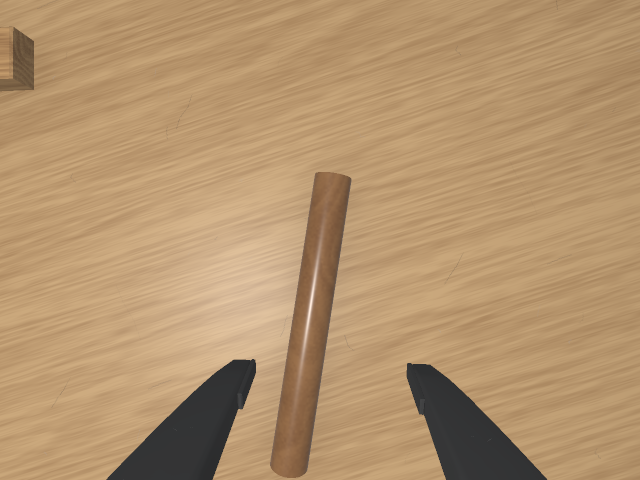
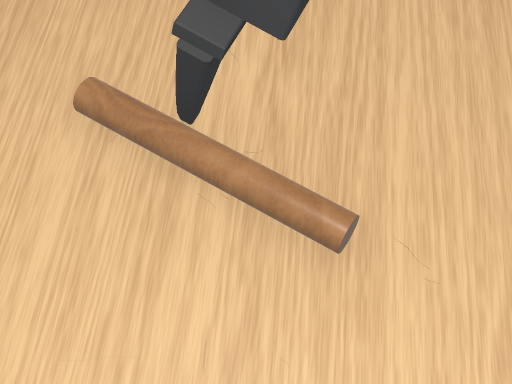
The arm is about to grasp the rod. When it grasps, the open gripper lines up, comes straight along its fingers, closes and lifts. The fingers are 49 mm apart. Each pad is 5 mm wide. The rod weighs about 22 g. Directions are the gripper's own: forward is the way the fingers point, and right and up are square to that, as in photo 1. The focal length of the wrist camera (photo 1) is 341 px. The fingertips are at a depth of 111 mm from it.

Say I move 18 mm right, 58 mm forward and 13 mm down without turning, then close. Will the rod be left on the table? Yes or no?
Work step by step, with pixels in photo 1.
Open fingertips: (319, 322) and (417, 324)
Their height above the table: 4 mm
Way in: a finger hits the rod at (307, 341).
Answer: Yes
